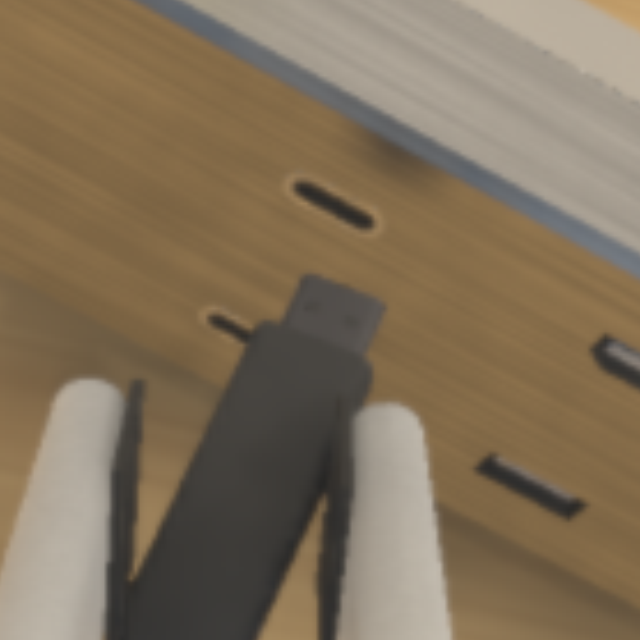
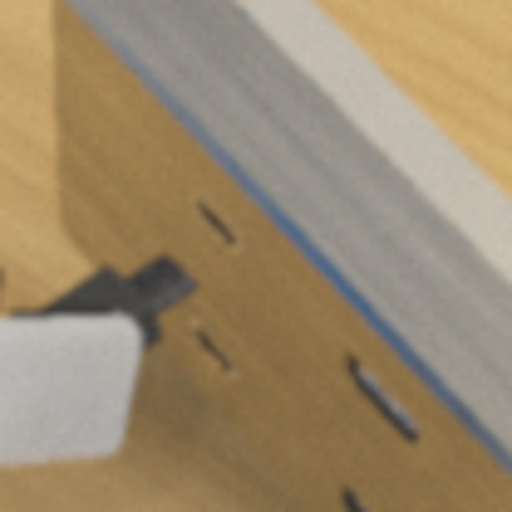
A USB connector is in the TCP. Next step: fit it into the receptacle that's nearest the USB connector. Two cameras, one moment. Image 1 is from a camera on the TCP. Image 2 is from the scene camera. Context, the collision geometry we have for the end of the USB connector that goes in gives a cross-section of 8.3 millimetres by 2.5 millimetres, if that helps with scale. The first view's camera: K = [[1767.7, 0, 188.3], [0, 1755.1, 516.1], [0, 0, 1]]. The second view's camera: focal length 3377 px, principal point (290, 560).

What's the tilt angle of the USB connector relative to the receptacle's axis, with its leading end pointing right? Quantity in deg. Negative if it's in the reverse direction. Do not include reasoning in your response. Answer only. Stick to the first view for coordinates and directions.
1

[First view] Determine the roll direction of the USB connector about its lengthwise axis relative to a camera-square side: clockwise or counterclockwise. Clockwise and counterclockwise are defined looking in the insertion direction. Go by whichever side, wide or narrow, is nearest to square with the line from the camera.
counterclockwise

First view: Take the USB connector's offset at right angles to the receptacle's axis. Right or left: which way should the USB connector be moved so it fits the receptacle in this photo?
left

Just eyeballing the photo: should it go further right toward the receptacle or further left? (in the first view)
It should go further left.

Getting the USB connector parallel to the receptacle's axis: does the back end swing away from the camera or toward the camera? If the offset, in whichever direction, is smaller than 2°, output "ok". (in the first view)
toward

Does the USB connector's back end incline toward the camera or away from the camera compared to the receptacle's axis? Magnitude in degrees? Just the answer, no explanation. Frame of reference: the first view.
10° away

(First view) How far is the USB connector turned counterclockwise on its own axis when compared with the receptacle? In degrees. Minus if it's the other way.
15

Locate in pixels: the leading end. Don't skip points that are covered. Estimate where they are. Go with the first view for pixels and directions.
(345, 290)

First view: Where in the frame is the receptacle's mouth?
(334, 205)

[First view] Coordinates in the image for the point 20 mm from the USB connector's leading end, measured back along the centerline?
(258, 477)

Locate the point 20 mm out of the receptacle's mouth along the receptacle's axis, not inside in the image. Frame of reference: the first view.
(260, 367)

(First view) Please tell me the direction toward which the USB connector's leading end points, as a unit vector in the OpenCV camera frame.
[0.41, -0.86, 0.31]

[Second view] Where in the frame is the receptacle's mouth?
(216, 222)

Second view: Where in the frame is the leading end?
(181, 270)

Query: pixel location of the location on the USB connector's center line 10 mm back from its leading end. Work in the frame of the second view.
(117, 313)

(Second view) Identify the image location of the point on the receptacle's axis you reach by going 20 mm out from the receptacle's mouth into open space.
(85, 290)

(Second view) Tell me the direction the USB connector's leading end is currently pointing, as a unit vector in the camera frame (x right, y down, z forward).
[0.80, -0.56, 0.21]

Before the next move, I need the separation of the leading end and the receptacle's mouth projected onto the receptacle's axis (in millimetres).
8.3

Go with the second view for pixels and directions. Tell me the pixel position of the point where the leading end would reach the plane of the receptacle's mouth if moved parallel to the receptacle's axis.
(235, 242)

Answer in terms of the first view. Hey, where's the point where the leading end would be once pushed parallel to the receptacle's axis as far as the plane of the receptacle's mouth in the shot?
(373, 225)
